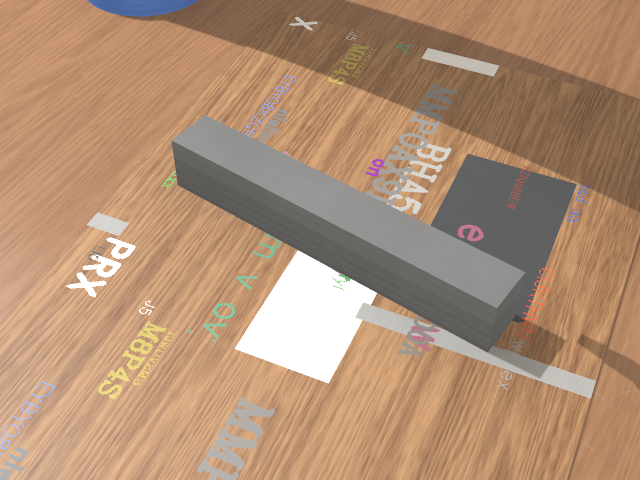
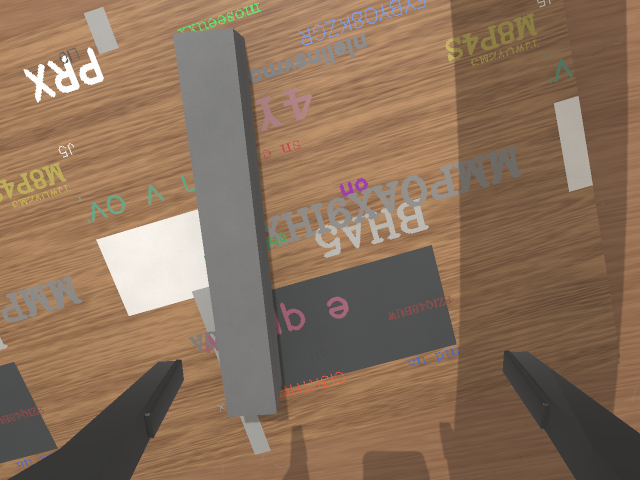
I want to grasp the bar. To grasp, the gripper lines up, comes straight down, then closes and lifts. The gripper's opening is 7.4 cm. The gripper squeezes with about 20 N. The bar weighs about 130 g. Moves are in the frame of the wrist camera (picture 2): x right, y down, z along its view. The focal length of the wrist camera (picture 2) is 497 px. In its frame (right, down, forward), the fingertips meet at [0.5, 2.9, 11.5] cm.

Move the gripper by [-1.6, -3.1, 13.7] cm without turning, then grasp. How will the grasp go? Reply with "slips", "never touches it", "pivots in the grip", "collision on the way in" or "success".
collision on the way in
